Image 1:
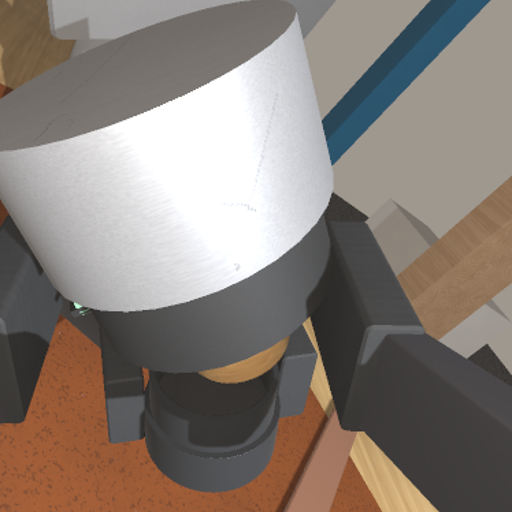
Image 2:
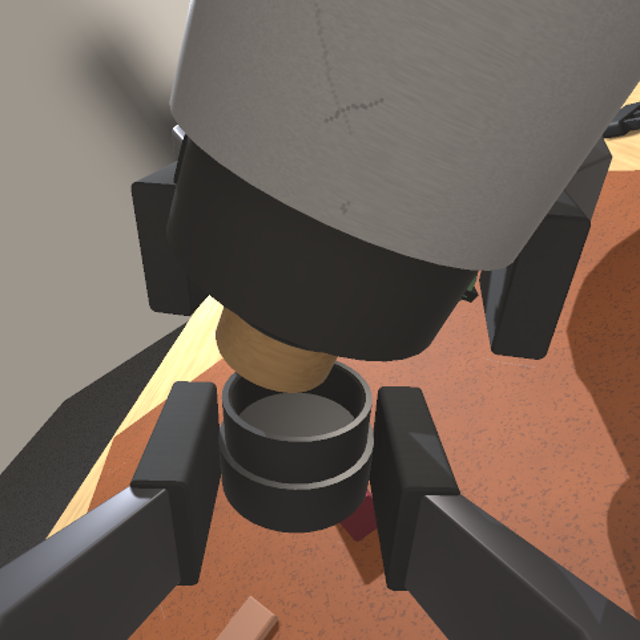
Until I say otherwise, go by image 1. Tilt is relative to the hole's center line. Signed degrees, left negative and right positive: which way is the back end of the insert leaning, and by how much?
-20°

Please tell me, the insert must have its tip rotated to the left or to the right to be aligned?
To the left.

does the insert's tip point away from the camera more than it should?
yes

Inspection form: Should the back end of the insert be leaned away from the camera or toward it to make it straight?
The back end should be leaned 3° away from the camera.

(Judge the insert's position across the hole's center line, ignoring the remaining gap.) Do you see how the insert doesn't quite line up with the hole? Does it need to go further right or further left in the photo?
It needs to go further left.

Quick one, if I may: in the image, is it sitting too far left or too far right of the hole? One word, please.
right

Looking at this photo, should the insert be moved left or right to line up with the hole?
It should be moved left.
